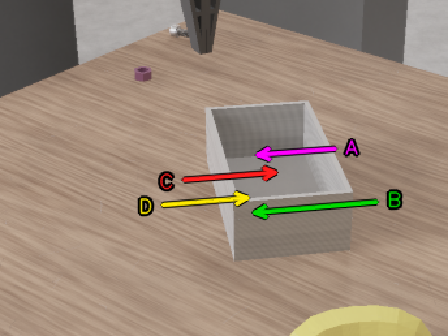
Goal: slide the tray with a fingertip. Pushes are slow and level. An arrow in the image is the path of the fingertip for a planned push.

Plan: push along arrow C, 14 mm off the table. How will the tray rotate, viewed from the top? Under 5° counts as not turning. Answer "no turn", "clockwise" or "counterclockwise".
clockwise

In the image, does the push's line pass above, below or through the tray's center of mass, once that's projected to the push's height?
Above it

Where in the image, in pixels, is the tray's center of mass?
(273, 182)

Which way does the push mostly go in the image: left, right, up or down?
right

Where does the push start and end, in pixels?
From (184, 179) to (275, 172)
